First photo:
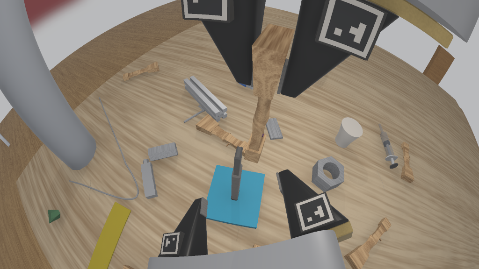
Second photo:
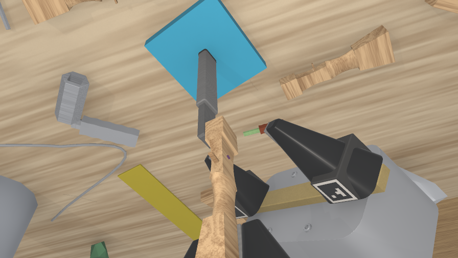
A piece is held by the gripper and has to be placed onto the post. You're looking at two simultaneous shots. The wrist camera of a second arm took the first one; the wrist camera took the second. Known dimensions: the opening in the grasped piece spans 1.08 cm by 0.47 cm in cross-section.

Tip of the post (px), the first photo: (238, 152)
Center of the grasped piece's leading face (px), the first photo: (254, 152)
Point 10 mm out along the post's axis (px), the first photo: (239, 143)
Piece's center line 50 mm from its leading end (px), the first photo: (265, 97)
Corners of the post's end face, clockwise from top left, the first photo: (237, 145), (242, 146), (240, 158), (234, 157)
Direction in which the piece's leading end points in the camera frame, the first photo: [-0.05, 0.60, 0.80]
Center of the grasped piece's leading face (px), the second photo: (221, 129)
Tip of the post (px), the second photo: (206, 142)
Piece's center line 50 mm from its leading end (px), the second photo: (224, 211)
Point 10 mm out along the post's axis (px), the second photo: (206, 155)
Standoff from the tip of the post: 0 mm
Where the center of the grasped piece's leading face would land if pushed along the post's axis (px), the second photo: (221, 129)
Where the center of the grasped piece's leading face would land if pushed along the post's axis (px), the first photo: (254, 152)
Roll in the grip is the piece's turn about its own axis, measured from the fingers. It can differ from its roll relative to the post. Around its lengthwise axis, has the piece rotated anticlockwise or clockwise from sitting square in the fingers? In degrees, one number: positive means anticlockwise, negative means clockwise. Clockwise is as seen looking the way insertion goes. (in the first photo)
0
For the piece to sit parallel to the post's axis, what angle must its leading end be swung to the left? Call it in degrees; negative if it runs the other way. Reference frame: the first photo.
0
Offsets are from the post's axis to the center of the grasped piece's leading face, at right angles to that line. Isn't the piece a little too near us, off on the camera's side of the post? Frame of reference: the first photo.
No
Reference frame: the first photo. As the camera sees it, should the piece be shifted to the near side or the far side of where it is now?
the near side
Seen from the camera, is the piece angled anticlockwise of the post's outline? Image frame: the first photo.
No
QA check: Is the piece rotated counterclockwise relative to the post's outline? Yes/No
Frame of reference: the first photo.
No
